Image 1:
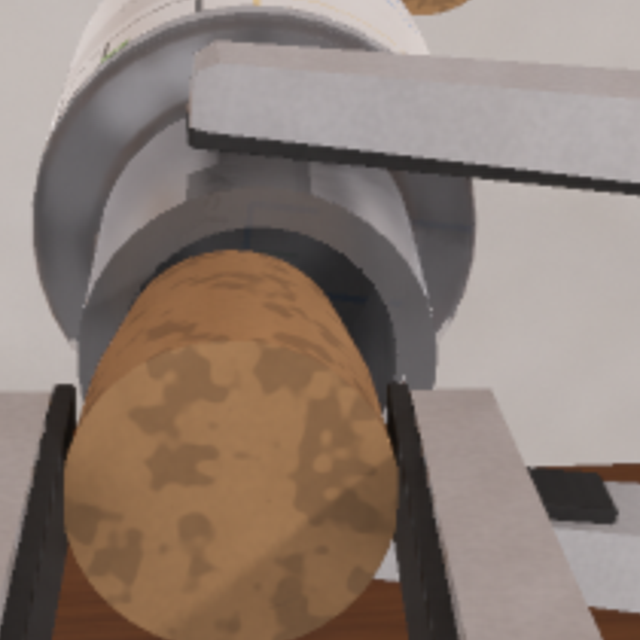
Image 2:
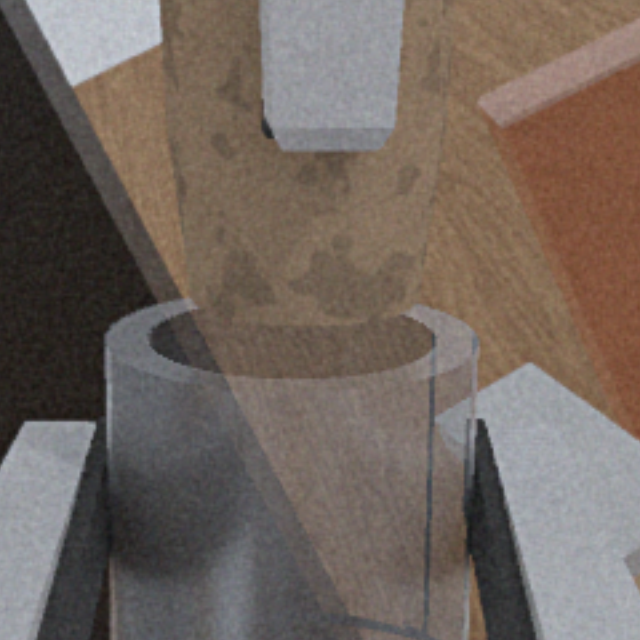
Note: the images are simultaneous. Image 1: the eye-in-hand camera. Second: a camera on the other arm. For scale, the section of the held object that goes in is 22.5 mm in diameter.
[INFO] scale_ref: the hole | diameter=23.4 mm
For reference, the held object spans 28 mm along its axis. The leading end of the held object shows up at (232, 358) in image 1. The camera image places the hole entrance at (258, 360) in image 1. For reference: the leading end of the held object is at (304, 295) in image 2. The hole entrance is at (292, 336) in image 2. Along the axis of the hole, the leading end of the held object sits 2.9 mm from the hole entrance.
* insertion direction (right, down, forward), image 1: [-0.06, -0.30, 0.95]
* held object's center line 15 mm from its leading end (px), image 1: (232, 427)
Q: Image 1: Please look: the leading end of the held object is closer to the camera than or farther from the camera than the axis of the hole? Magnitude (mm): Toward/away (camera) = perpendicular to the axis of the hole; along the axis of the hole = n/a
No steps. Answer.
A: 1.3 mm closer
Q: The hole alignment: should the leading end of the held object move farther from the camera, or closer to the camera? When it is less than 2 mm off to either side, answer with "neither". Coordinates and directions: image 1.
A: neither
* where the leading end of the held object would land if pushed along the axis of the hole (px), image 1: (232, 346)
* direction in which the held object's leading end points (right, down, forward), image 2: [-0.01, 0.96, 0.27]
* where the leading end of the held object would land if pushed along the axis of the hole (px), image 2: (304, 329)
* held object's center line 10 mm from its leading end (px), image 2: (306, 175)
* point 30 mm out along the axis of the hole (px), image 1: (261, 508)
